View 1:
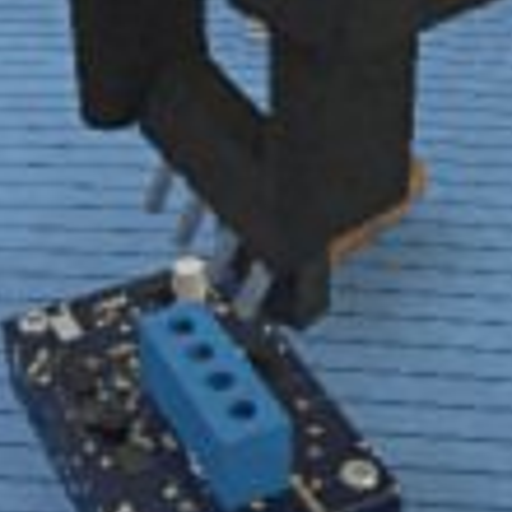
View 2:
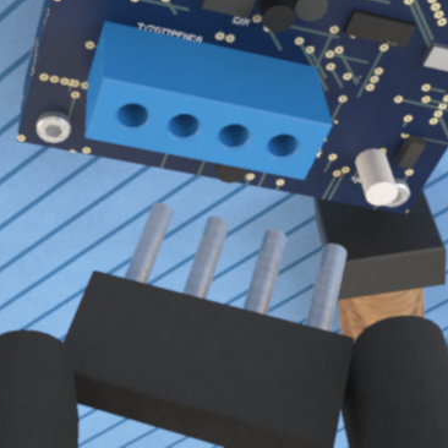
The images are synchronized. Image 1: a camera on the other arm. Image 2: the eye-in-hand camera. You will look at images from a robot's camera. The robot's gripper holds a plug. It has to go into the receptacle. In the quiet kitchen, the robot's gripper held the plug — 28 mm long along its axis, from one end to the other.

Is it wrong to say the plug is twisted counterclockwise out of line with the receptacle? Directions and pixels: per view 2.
No
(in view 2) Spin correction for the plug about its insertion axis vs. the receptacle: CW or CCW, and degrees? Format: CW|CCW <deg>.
CW 17
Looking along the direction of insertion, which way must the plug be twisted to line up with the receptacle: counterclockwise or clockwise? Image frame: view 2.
clockwise
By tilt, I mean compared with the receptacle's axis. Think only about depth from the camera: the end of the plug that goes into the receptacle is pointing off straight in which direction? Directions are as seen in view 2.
Toward the camera
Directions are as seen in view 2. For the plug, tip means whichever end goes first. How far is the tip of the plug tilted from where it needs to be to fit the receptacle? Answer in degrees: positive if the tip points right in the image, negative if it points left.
+21°
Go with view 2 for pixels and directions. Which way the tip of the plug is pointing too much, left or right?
It points too much to the right.
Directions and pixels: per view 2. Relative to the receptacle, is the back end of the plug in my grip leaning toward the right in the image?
No
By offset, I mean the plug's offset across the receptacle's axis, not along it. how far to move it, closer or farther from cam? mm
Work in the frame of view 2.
closer, 1.8 mm
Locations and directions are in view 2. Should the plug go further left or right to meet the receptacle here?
left
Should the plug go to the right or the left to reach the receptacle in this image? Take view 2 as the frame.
The left
